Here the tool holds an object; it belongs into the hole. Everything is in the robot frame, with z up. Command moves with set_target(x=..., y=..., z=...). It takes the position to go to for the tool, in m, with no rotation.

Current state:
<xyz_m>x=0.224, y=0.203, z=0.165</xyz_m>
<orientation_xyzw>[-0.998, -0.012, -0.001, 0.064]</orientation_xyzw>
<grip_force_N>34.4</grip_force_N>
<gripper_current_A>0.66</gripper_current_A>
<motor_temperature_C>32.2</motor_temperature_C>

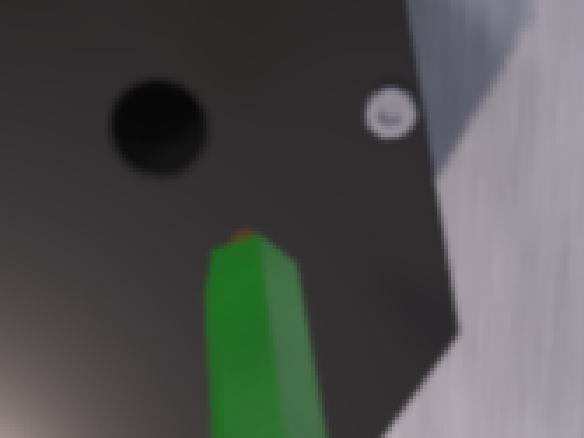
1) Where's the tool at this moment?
x=0.224, y=0.203, z=0.165
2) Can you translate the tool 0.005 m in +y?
set_target(x=0.224, y=0.208, z=0.165)
